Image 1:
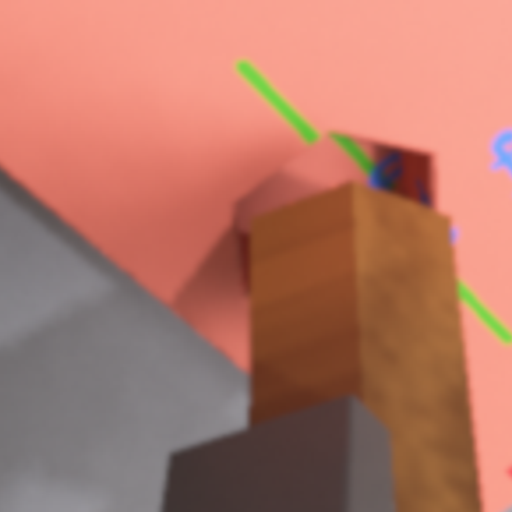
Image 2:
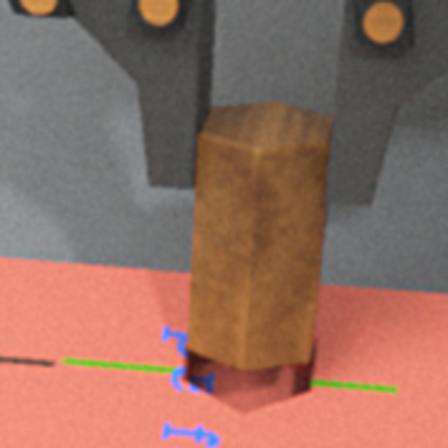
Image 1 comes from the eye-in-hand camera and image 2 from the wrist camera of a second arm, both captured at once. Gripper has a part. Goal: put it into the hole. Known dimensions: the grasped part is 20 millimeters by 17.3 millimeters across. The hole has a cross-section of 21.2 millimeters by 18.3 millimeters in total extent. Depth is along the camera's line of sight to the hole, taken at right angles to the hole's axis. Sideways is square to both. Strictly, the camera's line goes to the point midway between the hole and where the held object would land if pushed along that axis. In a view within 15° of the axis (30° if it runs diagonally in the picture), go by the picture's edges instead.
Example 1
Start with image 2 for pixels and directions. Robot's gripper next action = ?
Swing the part's back end 19° nearer to the camera, pivoting on its leading end. Turn it 3° anticlockwise, as seen from its back end. Then slide it straight in.
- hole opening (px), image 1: (338, 225)
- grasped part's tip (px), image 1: (349, 248)
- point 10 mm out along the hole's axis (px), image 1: (374, 301)
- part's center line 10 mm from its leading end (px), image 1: (354, 346)
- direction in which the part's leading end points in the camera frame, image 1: [0.00, -0.64, 0.77]
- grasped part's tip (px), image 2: (251, 341)
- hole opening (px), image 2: (250, 357)
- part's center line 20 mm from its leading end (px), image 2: (262, 208)
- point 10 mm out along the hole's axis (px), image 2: (253, 306)
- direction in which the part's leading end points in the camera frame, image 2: [-0.02, 0.80, 0.59]
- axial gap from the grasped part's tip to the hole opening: 3.2 mm
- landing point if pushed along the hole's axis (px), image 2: (250, 357)
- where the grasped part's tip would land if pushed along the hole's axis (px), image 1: (338, 224)
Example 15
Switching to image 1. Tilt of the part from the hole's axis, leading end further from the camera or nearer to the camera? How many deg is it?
5° nearer
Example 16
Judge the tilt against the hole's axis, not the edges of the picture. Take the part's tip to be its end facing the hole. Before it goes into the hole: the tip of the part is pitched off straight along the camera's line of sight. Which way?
Toward the lens
